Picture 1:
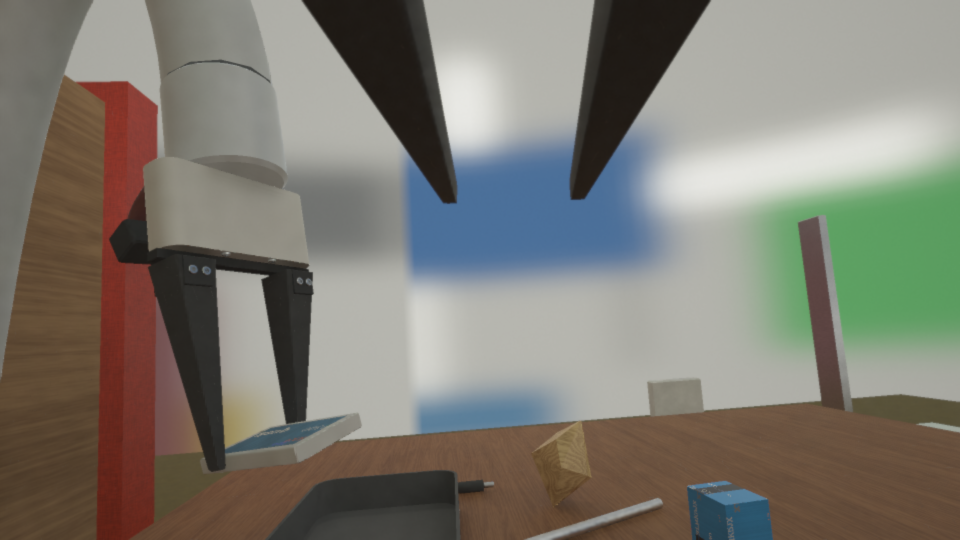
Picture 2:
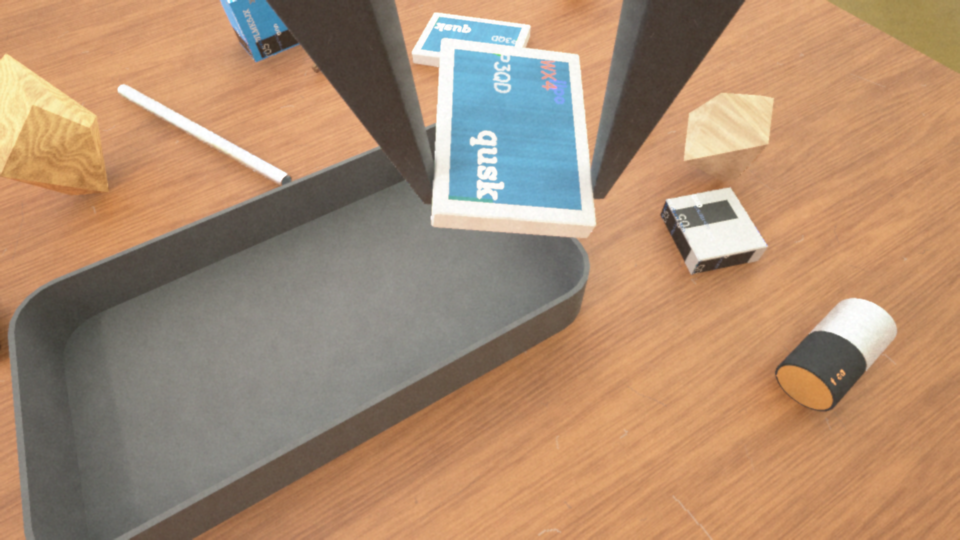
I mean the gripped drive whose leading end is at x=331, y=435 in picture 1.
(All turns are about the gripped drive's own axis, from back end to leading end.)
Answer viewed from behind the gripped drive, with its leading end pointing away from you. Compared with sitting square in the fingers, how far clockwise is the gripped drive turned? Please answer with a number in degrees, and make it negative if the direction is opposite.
11.7

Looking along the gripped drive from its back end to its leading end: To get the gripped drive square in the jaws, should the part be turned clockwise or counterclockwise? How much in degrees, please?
Counterclockwise, 11.7 degrees

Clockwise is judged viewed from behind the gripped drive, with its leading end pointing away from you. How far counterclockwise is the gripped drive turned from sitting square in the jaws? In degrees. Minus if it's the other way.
-11.7

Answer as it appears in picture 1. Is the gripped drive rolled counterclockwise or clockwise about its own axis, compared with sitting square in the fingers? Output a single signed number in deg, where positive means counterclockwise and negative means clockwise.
11.7

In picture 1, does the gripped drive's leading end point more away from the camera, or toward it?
Toward

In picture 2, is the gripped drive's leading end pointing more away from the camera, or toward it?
Away
